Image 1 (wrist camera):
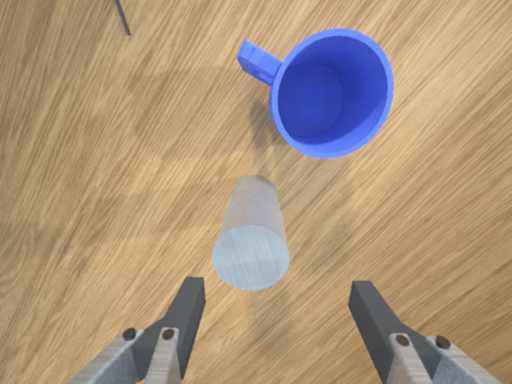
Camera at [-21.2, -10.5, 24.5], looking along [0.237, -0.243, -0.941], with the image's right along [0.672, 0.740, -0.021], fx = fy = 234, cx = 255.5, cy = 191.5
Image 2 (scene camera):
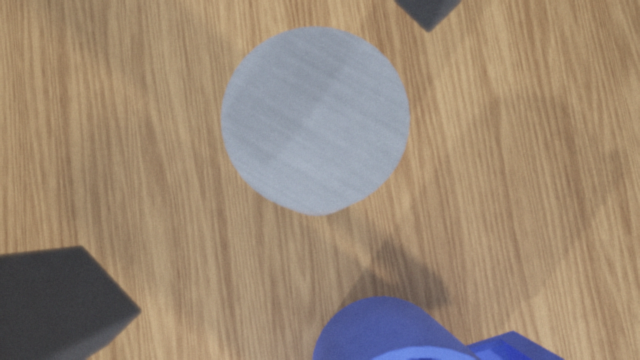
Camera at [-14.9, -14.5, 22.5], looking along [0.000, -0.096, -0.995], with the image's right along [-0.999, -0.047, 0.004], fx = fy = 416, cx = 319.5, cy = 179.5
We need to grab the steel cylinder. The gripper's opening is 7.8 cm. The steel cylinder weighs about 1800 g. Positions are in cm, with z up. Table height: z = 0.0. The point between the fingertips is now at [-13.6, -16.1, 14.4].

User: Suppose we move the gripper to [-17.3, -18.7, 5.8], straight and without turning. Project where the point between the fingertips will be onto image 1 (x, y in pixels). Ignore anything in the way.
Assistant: [221, 208]

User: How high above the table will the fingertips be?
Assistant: 5.8 cm

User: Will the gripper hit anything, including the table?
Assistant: Yes.

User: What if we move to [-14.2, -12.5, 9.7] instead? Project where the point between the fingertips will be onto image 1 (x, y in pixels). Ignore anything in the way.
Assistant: [306, 207]

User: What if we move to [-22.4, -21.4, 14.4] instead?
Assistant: [82, 241]

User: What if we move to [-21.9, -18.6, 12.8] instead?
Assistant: [141, 201]
